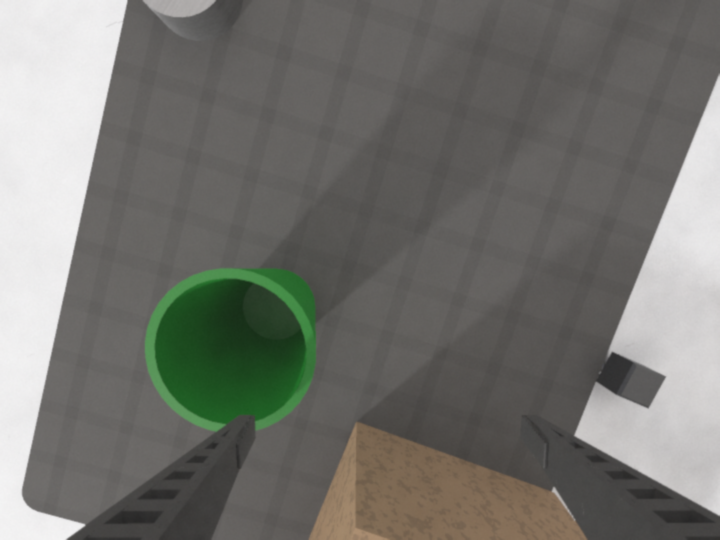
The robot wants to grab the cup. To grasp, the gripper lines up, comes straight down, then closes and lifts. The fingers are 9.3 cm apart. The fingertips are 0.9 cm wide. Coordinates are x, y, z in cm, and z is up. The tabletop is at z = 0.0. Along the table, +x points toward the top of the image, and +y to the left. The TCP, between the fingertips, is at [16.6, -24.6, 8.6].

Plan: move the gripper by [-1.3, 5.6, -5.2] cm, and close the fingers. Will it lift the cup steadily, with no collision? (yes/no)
no
